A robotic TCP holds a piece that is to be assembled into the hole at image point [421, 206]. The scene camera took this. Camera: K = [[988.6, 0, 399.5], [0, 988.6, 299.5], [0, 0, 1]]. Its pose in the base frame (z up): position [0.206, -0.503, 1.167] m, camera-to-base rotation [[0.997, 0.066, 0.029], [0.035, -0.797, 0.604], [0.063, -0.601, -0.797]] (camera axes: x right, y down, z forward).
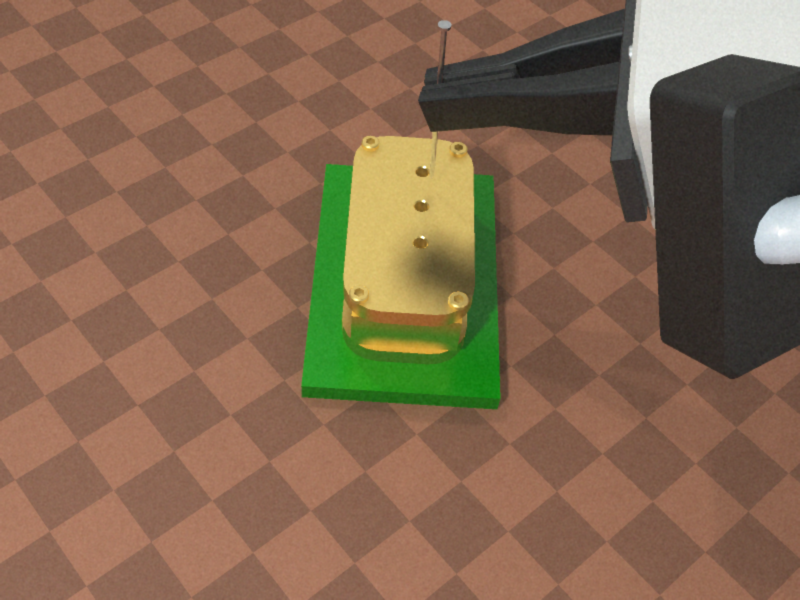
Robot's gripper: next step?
Move the piece 2.3 mm left and 9.0 mm towards the camera. Then slide it straight in.
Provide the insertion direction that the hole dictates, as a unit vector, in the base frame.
[0.00, 0.00, -1.00]
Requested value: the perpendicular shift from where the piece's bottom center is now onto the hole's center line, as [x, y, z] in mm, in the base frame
[-2.9, -8.8, 0.0]
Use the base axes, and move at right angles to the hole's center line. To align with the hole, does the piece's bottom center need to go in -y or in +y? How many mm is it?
-y, 8.8 mm
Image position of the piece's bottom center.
(431, 178)
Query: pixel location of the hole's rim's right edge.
(428, 206)
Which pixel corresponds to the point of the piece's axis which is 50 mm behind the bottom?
(441, 63)
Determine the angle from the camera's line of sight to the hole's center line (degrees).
43°
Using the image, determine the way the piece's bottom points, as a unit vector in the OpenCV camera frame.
[-0.03, 0.61, 0.79]
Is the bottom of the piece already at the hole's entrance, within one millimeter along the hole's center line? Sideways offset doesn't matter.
no
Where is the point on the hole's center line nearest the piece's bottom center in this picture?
(422, 196)
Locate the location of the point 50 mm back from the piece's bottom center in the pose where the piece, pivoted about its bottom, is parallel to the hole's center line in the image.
(445, 64)
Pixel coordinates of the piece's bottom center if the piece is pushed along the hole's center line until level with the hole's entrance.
(430, 188)
